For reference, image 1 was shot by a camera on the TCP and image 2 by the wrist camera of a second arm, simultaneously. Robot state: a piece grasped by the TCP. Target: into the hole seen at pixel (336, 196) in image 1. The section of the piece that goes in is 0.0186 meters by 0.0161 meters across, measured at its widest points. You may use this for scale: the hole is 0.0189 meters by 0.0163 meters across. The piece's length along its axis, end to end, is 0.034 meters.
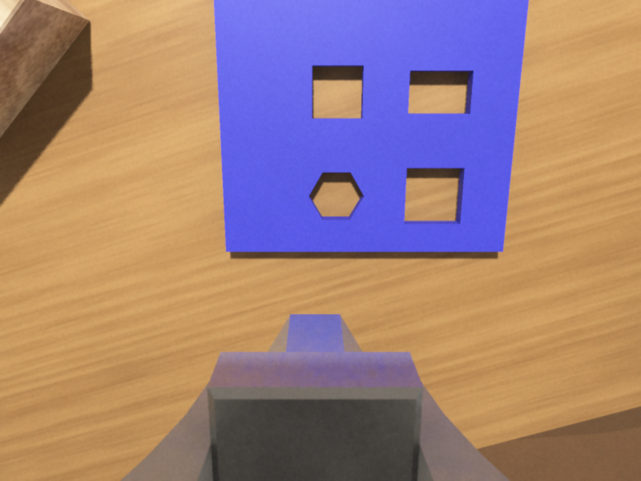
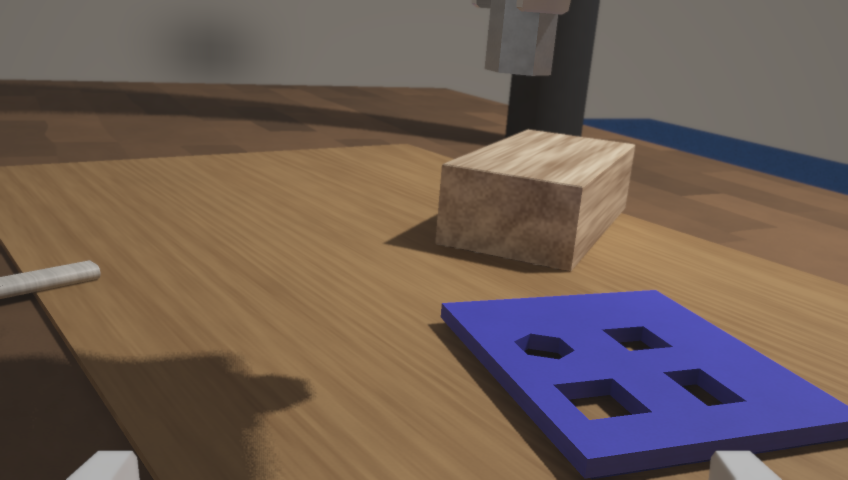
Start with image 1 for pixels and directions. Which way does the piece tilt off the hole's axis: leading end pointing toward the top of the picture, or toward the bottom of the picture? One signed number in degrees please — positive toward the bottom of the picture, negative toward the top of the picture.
0

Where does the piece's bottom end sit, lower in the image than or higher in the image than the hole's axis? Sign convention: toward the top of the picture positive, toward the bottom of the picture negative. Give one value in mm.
-15.9

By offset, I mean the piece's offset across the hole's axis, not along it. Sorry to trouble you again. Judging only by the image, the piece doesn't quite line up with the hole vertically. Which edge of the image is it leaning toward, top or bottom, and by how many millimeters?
Bottom, 15.9 mm
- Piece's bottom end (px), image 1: [315, 353]
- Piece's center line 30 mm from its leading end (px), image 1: [315, 459]
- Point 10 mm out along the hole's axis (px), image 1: [337, 201]
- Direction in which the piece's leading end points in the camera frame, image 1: [0.00, -0.26, 0.96]
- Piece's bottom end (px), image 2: [517, 72]
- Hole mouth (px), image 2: [544, 346]
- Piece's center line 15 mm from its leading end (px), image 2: [523, 16]
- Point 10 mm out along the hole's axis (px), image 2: [548, 316]
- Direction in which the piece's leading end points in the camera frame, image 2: [-0.08, 0.95, 0.29]
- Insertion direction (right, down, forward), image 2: [-0.08, 0.95, 0.29]
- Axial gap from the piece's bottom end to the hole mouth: 82.1 mm
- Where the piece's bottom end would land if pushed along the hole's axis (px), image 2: [488, 340]
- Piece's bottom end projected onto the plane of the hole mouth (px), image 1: [315, 241]
